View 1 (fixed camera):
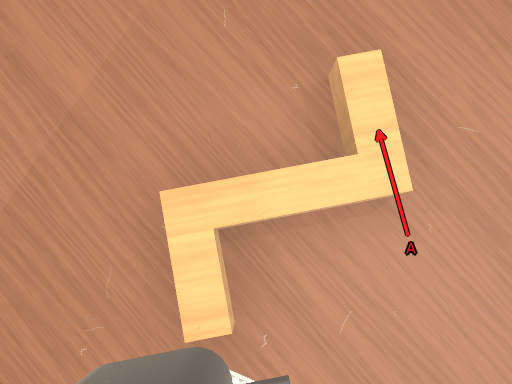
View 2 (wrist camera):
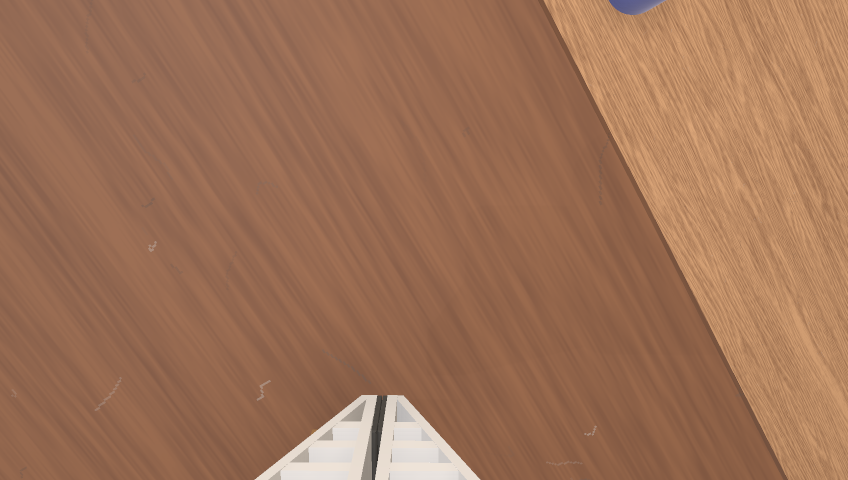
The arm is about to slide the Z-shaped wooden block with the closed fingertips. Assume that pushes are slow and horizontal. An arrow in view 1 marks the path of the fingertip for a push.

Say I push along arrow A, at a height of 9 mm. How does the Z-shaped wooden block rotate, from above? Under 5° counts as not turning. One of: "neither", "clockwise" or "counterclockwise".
counterclockwise
